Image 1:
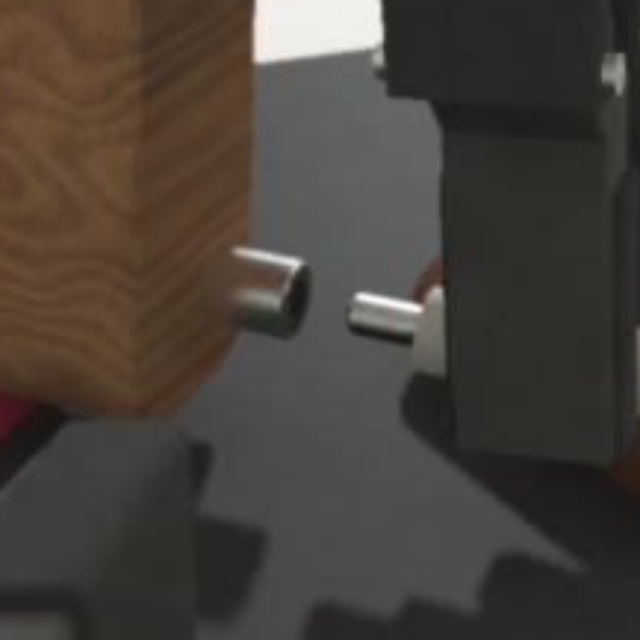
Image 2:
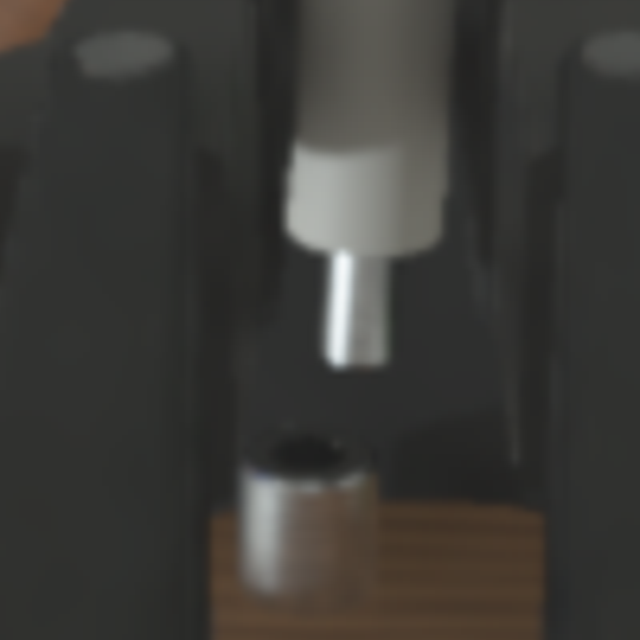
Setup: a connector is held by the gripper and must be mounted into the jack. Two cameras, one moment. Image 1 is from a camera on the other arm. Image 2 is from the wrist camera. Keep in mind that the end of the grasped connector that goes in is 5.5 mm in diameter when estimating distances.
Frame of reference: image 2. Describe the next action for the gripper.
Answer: Swing the connector's tail end 2° to the left, pivoting on its tip. Move the connector 3.6 mm to the left and 1.7 mm away from the viewer. Then push it straight in.
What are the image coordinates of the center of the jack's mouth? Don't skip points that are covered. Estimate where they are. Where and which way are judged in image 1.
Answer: (297, 300)
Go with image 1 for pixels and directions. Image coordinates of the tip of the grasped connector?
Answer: (351, 313)
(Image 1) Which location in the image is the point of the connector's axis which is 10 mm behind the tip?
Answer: (421, 328)
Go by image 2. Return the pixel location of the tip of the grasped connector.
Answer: (356, 359)
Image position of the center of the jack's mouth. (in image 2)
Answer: (308, 454)
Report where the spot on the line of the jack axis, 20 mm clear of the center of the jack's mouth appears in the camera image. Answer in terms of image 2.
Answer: (310, 219)
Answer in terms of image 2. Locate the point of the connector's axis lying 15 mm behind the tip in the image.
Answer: (366, 177)
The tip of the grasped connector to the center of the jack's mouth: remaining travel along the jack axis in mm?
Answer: 9.1 mm
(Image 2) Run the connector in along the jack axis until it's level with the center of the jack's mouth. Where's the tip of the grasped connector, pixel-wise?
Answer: (354, 464)
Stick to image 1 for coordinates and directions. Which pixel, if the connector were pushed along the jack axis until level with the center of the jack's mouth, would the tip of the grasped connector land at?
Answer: (288, 300)
